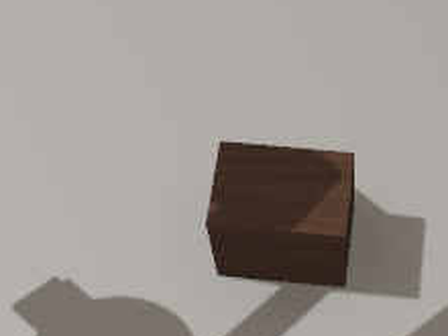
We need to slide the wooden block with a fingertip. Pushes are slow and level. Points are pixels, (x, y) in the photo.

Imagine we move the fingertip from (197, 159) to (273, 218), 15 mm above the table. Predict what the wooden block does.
It slides along with almost no turn.
